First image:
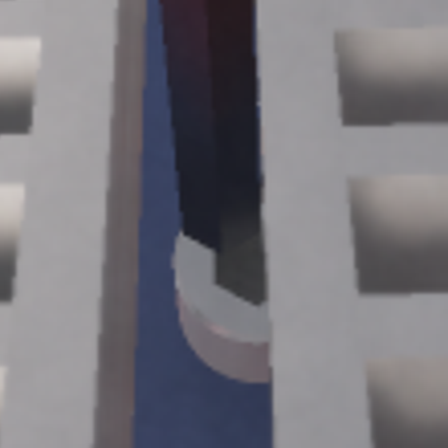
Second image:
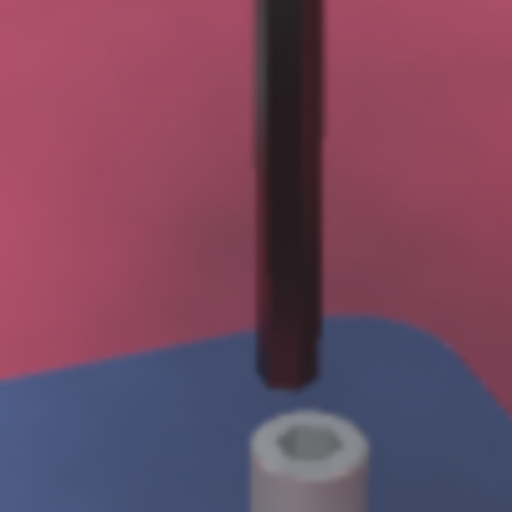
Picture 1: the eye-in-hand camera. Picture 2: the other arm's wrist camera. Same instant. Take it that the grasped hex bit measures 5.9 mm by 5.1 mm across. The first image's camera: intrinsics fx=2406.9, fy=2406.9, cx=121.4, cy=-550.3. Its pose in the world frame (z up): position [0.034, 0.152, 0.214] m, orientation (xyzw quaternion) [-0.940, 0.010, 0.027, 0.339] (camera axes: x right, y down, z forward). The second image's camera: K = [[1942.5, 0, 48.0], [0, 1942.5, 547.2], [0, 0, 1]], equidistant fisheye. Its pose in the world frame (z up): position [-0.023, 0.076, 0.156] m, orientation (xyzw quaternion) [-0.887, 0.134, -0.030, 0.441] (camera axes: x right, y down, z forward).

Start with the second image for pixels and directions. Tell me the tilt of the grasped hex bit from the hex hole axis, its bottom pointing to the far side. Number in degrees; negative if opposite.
0

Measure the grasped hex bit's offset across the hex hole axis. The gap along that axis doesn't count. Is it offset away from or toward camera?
Toward

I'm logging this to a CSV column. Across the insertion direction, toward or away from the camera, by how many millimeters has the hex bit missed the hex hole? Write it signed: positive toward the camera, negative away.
0.6
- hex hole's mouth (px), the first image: (254, 259)
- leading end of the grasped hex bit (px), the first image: (221, 213)
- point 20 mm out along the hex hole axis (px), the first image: (249, 136)
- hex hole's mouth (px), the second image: (309, 443)
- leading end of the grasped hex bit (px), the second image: (288, 377)
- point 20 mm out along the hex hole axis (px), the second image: (311, 256)
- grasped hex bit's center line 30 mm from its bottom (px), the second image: (288, 76)
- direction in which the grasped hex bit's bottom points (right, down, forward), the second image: [0.06, 0.79, 0.61]
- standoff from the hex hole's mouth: 7.7 mm
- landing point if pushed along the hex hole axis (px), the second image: (287, 446)
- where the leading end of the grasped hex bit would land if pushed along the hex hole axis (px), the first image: (224, 257)
